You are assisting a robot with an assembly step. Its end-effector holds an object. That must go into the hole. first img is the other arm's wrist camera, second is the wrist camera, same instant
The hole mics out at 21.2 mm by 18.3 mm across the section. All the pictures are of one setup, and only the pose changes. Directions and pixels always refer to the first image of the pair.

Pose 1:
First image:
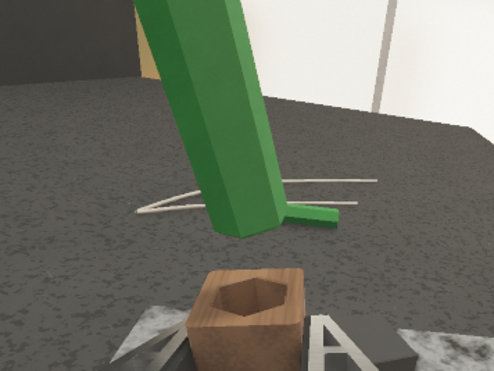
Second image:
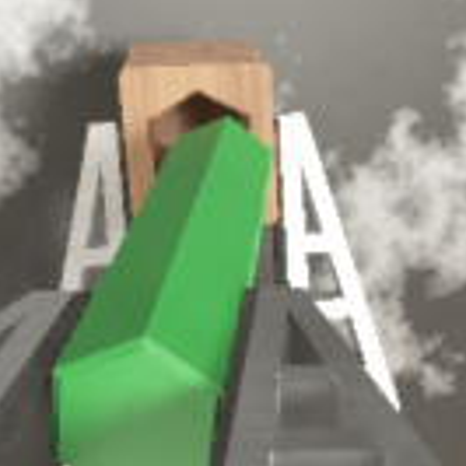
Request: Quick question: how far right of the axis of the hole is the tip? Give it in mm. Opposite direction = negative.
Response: 3
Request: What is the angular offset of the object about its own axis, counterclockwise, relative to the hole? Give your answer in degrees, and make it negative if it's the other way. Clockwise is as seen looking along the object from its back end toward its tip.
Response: -9
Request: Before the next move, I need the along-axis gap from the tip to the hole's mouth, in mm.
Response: 19 mm

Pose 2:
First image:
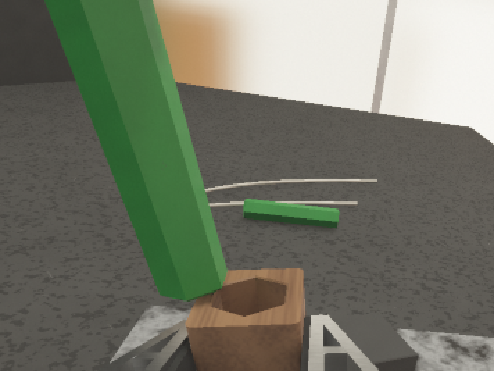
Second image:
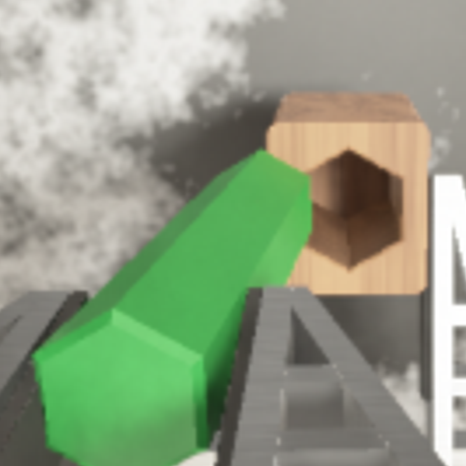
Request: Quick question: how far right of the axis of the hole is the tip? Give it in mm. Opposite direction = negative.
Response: -13
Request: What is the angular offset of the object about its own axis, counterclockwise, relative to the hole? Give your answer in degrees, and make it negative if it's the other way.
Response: 1
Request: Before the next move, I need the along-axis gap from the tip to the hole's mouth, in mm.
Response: 2 mm

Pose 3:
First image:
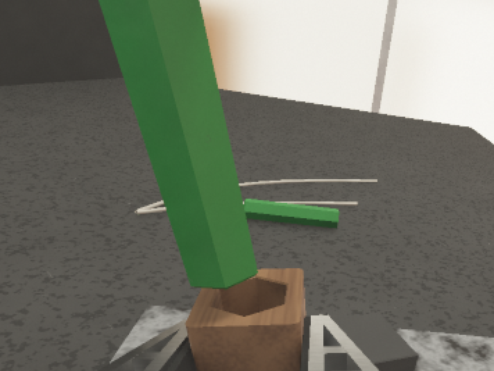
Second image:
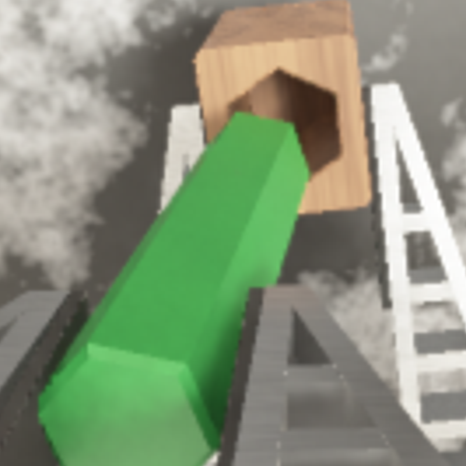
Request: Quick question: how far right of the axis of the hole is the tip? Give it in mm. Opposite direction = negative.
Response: -5
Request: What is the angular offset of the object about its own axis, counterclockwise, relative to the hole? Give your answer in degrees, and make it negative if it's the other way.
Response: 12
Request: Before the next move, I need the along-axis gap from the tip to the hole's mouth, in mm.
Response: 7 mm

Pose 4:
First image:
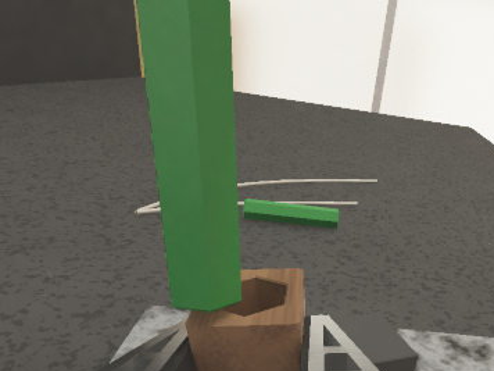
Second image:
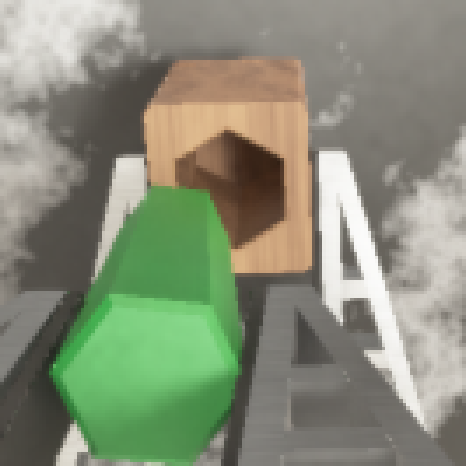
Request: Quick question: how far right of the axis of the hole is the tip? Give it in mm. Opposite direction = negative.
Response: -11
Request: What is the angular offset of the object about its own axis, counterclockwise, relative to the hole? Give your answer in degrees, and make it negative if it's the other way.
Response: 20
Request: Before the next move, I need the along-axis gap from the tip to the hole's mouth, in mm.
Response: 2 mm
